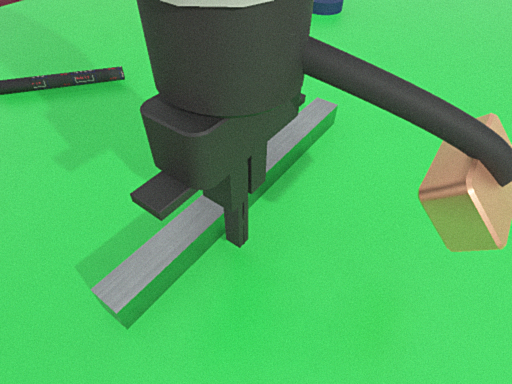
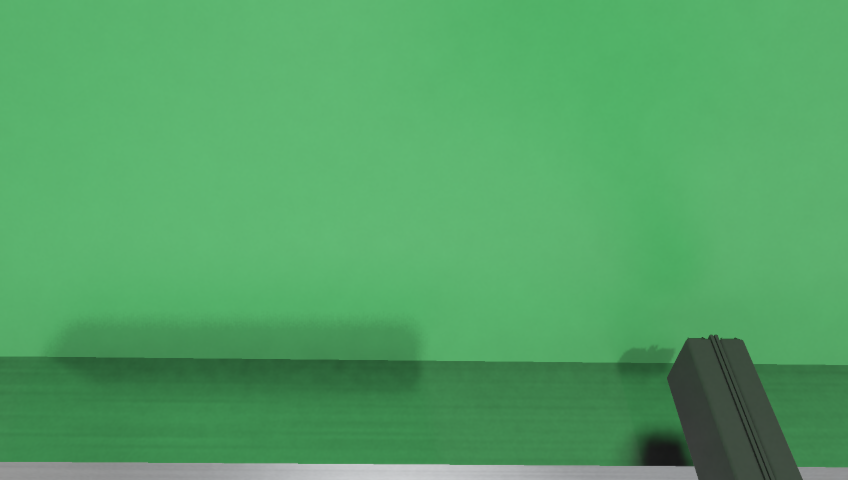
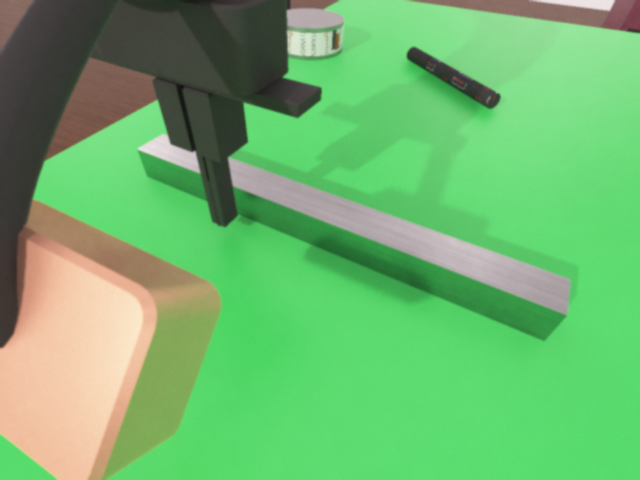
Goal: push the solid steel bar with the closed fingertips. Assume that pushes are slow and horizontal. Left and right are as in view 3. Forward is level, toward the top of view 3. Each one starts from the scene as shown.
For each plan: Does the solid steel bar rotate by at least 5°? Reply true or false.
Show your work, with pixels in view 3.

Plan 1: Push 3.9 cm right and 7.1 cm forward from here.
Center of mass: [317, 218]
Path: [225, 220] to [294, 157]
Looking along the push, its line passes 4.9 cm left of the center of mass.
Pushing on the left turns it clockwise.
Answer: true

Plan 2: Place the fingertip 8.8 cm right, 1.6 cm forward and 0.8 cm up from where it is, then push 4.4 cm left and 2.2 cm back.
Center of mass: [317, 218]
Path: [366, 195] to [295, 217]
The line of the push goes through the center of mass.
That leaves almost no lever to turn it.
Answer: false

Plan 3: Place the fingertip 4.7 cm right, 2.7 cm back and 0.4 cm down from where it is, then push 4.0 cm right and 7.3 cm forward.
Center of mass: [317, 218]
Path: [299, 258] to [359, 183]
Looking along the push, its line passes 0.5 cm right of the center of mass.
Pushing on the right turns it counterclockwise.
Answer: true

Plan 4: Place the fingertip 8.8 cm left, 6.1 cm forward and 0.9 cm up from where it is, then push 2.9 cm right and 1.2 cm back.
Center of mass: [317, 218]
Path: [114, 150] to [150, 160]
The line of the push goes through the center of mass.
That leaves almost no lever to turn it.
Answer: false

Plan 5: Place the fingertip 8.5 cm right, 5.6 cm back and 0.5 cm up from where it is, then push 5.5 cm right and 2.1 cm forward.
Center of mass: [317, 218]
Path: [372, 290] to [470, 262]
Looking along the push, its line passes 6.3 cm right of the center of mass.
Pushing on the right turns it counterclockwise.
Answer: true

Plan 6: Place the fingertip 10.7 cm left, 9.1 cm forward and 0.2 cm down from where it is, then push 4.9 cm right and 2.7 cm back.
Center of mass: [317, 218]
Path: [109, 142] to [162, 162]
The line of the push goes through the center of mass.
That leaves almost no lever to turn it.
Answer: false
